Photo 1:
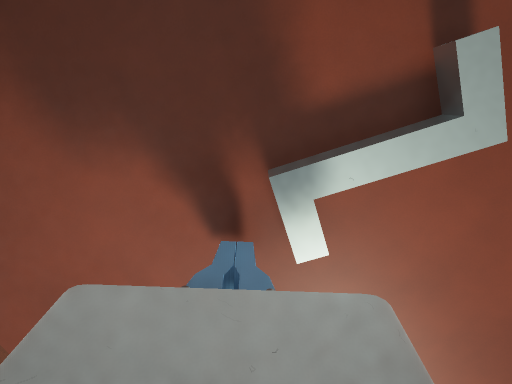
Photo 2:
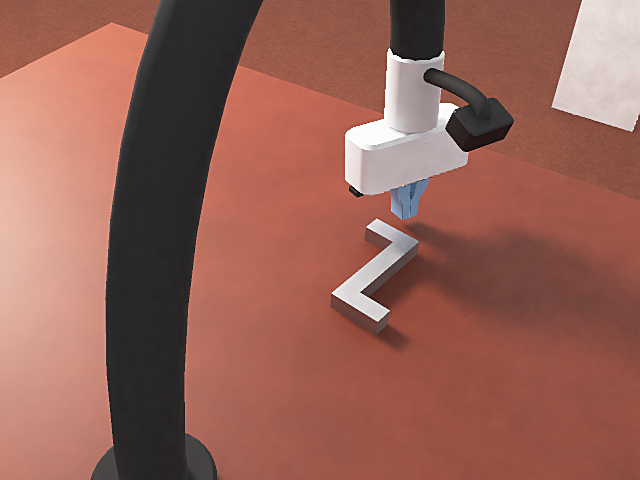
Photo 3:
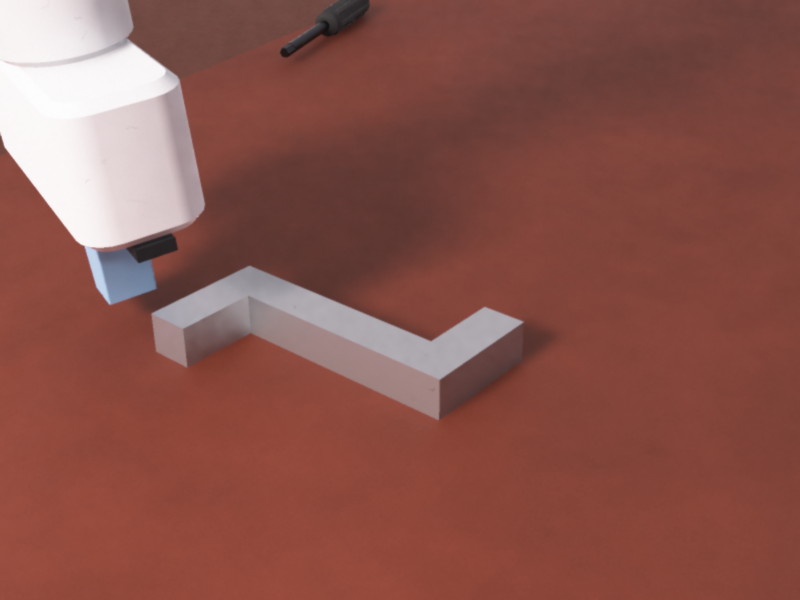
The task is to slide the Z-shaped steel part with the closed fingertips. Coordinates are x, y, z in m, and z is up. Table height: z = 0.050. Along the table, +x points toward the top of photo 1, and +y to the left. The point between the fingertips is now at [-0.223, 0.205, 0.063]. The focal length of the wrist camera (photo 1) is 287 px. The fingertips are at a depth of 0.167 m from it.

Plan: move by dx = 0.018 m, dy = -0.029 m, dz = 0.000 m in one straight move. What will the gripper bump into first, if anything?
The Z-shaped steel part
